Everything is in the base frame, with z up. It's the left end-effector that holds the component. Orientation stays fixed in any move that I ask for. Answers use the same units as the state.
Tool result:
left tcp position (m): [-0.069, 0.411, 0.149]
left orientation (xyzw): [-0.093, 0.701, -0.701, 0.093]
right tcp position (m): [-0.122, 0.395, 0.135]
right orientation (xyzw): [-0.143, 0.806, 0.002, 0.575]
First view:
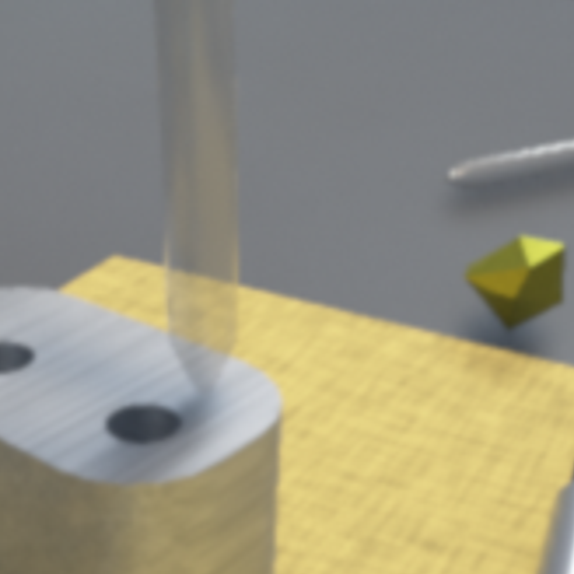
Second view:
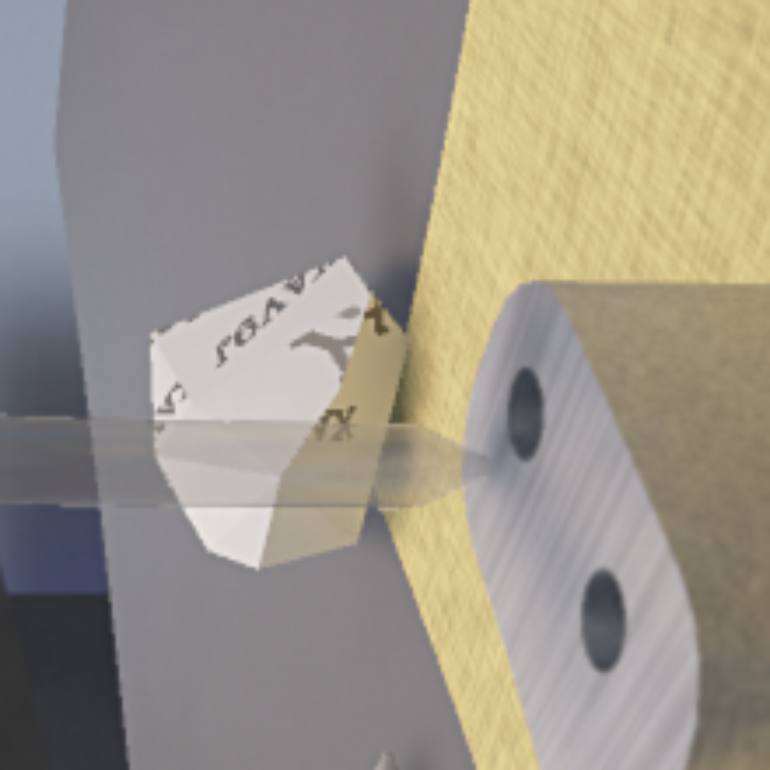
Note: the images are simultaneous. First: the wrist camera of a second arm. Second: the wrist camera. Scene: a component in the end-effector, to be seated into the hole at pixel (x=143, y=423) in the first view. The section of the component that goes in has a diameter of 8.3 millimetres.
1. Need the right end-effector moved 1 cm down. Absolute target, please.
[-0.122, 0.395, 0.125]

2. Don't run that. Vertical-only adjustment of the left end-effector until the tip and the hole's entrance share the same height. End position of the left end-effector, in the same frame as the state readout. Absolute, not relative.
[-0.069, 0.411, 0.148]
